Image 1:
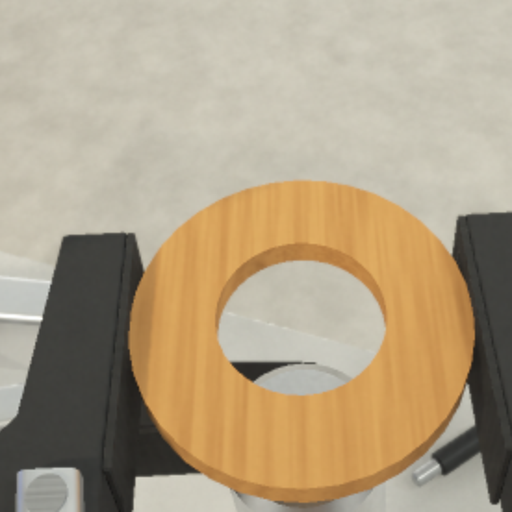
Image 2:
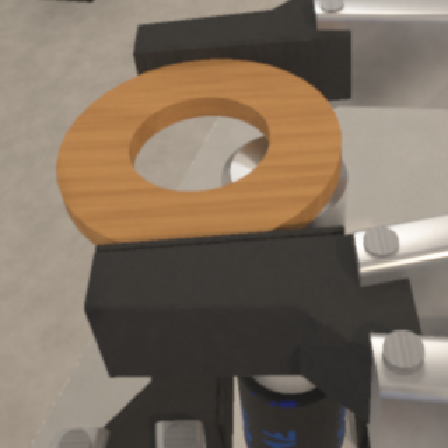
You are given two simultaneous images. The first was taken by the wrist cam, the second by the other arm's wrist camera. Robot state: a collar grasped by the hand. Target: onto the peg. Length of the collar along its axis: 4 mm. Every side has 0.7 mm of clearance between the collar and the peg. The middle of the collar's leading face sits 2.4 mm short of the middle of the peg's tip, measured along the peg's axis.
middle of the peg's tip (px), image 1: (302, 435)
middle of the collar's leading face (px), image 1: (301, 330)
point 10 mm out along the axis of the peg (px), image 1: (297, 398)
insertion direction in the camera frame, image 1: [0.07, 0.71, 0.70]
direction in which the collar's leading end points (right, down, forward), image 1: [0.03, 0.73, 0.68]
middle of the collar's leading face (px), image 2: (203, 160)
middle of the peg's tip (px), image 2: (284, 168)
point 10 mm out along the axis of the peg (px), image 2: (282, 122)
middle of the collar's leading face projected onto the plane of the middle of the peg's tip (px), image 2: (204, 170)
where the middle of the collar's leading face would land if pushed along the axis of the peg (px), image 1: (302, 339)
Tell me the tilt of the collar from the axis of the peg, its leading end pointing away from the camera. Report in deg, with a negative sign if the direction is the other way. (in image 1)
-1.2
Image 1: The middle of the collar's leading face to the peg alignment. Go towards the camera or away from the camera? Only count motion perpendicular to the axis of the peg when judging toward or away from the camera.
towards
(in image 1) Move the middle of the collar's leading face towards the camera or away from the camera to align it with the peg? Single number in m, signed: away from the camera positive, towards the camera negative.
-0.0129
